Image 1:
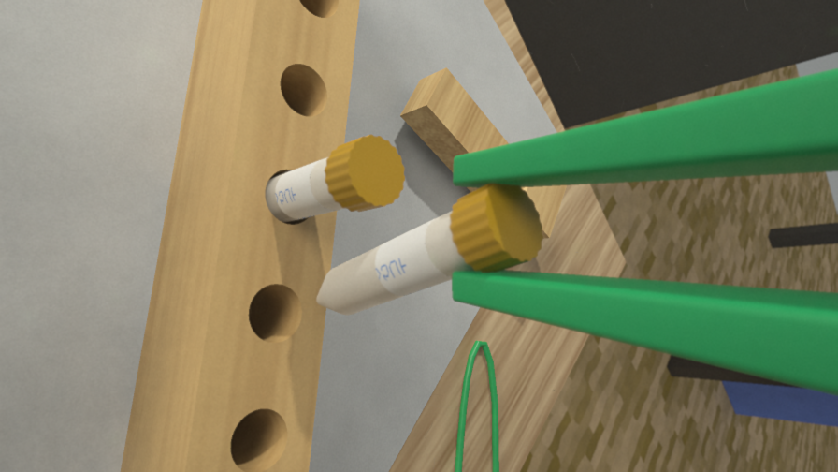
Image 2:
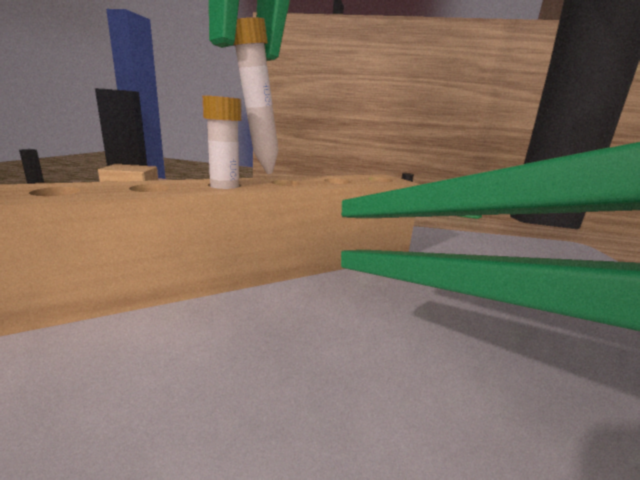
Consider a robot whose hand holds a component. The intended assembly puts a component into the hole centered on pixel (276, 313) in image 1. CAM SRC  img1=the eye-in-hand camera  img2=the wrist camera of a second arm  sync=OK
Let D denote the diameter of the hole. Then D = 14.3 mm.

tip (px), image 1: [321, 299]
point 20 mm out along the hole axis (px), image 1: [320, 313]
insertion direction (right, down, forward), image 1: [-0.68, 0.10, 0.73]
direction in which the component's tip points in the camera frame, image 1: [-0.65, 0.30, 0.70]
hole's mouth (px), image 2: [286, 182]
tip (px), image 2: [269, 173]
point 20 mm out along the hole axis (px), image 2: [287, 140]
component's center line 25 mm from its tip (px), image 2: [261, 120]
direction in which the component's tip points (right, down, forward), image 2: [0.08, 0.88, 0.48]
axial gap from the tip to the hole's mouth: 0.30 cm
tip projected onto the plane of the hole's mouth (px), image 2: [269, 178]
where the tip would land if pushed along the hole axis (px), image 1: [315, 300]
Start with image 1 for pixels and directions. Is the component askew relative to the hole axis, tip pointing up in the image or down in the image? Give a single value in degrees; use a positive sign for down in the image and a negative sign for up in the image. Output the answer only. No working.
12
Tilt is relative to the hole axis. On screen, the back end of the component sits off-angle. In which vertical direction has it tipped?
Up
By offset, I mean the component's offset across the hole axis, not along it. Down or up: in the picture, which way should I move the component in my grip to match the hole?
down
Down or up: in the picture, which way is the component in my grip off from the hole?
up
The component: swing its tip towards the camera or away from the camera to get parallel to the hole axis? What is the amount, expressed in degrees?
1° towards
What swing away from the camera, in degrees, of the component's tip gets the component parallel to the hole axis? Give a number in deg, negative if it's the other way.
-1
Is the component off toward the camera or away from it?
away
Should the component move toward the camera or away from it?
toward
